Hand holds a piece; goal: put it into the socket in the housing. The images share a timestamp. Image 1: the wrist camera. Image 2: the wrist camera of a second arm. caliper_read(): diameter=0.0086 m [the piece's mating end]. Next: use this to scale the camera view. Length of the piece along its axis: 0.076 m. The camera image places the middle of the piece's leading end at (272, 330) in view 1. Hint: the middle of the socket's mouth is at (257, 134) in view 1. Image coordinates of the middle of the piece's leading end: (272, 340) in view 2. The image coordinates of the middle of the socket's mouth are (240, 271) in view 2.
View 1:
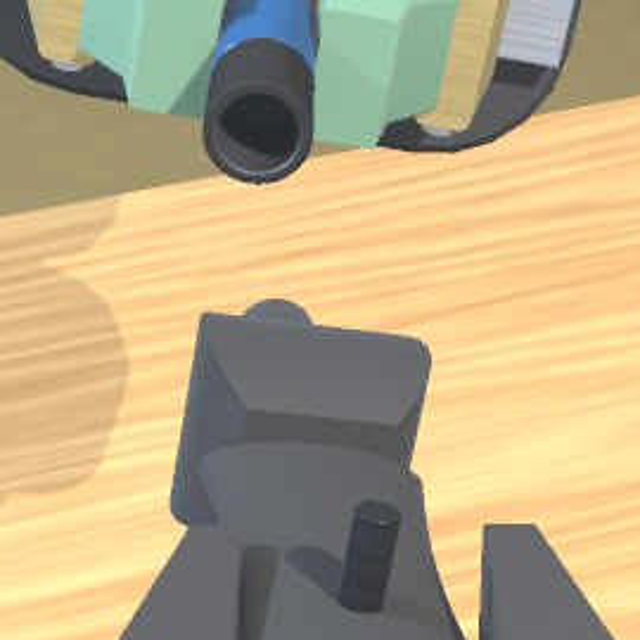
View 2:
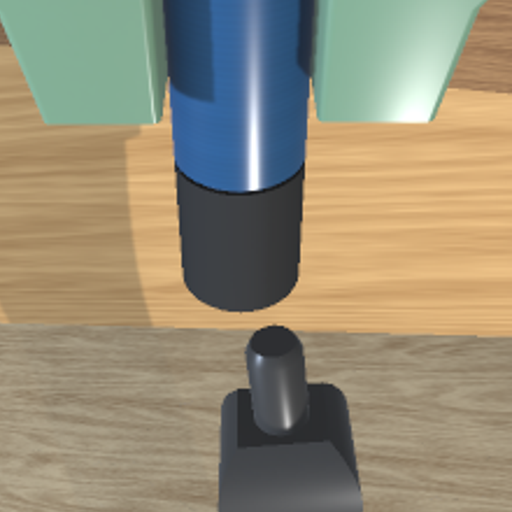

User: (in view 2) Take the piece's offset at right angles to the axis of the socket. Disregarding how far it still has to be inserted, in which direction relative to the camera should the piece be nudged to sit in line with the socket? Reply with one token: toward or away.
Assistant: toward
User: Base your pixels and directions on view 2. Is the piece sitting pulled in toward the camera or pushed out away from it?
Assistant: Pushed out away from the camera, 12 mm.
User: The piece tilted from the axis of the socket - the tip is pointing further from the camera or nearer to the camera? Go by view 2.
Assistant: further
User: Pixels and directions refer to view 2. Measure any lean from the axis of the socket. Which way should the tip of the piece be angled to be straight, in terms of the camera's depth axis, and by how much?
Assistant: Toward the camera, 7°
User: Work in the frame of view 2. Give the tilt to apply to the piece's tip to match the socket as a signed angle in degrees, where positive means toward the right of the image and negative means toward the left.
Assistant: +6°
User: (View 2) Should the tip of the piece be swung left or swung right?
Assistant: It should be swung right.
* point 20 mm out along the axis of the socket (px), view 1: (251, 202)
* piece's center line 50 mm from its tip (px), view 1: (331, 550)
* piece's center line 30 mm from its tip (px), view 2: (289, 477)
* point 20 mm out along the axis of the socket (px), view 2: (241, 384)
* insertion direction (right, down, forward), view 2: [0.00, -0.79, -0.61]
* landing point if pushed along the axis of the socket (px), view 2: (277, 203)
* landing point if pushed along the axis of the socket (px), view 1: (278, 232)
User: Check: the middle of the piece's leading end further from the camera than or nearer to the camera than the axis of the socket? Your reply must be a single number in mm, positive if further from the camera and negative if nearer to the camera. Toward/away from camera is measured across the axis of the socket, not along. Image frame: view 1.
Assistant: 12
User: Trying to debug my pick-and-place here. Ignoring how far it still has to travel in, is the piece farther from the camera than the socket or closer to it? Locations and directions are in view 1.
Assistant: Farther
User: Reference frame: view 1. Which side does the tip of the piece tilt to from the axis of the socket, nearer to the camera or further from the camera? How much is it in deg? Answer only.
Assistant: further, 6°
